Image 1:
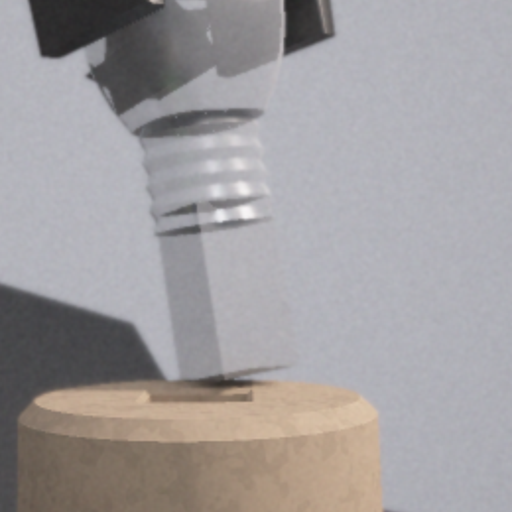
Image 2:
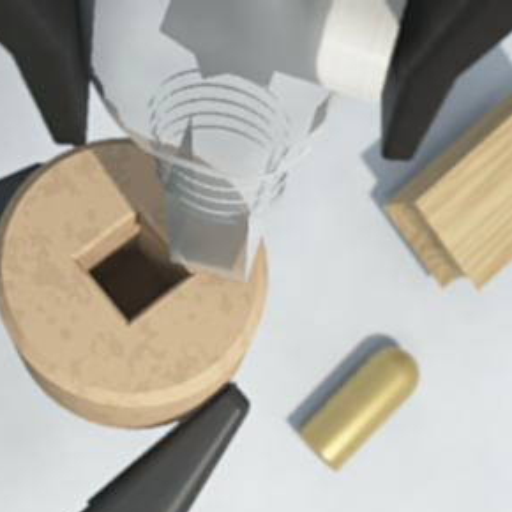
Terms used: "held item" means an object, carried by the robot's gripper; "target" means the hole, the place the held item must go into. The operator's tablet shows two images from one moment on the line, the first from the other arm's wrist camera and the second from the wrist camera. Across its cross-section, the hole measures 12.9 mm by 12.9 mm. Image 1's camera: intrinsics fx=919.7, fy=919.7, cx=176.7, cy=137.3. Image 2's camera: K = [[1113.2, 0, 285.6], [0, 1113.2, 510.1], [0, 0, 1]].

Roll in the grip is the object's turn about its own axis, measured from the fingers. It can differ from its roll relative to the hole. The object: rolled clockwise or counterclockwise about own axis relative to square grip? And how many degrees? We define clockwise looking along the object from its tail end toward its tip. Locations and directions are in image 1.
Clockwise, 16.0 degrees
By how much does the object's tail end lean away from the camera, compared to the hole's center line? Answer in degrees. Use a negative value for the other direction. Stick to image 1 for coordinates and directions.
1.7
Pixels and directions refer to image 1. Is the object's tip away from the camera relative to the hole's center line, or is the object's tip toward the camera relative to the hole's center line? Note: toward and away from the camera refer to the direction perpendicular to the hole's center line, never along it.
Away
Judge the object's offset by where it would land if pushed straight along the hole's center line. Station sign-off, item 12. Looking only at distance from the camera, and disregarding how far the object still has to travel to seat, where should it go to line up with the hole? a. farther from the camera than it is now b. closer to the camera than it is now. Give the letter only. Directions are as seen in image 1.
b
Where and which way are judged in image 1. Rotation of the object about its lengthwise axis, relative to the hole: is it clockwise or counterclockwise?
Counterclockwise
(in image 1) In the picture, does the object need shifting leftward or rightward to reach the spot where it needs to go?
It needs shifting leftward.
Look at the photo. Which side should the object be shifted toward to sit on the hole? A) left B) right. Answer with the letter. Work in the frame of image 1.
A
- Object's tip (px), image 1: (239, 373)
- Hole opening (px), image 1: (196, 395)
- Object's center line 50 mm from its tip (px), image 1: (183, 36)
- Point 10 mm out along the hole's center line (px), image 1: (194, 314)
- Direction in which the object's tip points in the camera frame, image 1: [0.16, 0.97, -0.19]
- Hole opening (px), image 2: (133, 264)
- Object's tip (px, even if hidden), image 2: (219, 239)
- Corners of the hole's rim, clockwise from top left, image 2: (76, 257), (139, 209), (190, 272), (128, 320)
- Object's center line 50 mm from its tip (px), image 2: (220, 52)
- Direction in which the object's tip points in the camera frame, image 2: [-0.06, 0.20, 0.98]
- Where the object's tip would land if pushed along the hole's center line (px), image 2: (219, 242)
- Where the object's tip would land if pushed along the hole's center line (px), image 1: (239, 383)
